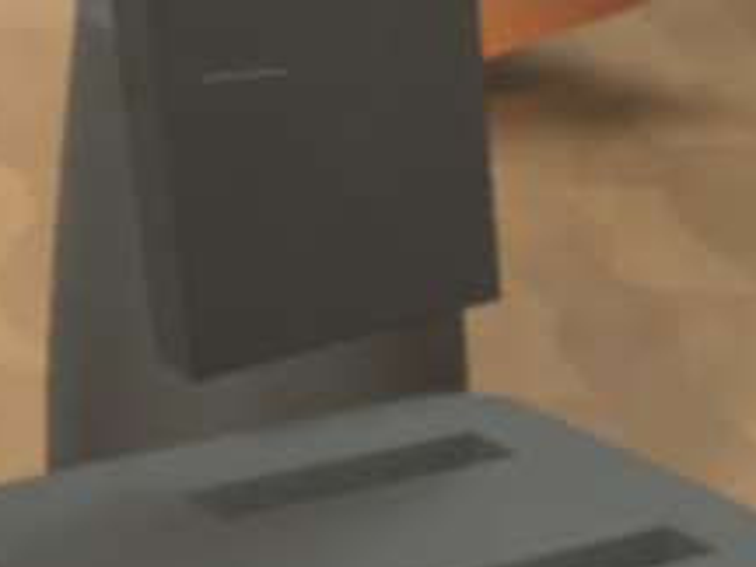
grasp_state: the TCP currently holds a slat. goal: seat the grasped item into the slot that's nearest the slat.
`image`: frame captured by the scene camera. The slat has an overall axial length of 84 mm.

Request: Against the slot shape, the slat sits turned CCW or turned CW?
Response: CW
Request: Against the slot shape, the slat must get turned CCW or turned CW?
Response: CCW
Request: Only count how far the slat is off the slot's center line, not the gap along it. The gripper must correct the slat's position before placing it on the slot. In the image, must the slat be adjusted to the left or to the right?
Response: To the right
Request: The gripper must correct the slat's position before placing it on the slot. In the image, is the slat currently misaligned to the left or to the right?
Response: To the left
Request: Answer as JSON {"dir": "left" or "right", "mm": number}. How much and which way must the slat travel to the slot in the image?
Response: {"dir": "right", "mm": 1.6}
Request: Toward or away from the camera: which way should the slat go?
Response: Toward the camera
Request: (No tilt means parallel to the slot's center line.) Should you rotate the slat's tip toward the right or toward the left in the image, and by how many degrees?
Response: Toward the left, 5.0°
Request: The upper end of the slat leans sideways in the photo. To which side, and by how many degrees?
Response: Left, 5.0°
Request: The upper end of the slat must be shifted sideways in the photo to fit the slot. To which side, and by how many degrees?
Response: Right, 5.0°
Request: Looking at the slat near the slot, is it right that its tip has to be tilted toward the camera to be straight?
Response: Yes
